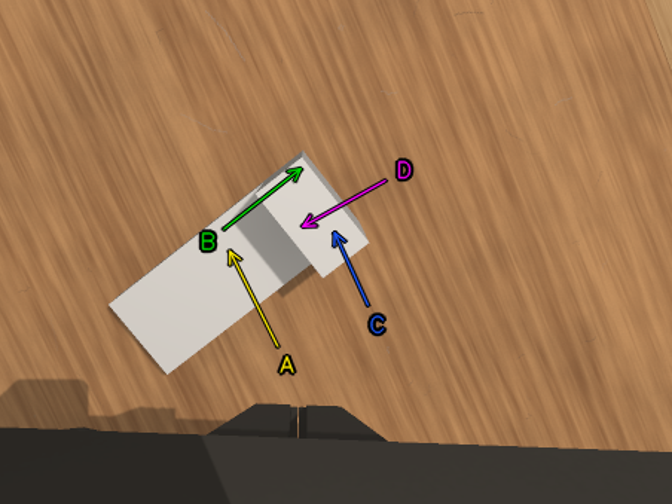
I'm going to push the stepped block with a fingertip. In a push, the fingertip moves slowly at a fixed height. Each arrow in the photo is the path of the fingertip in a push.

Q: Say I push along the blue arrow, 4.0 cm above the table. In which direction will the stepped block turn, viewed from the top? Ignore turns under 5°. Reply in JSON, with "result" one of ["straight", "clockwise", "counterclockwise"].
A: {"result": "counterclockwise"}
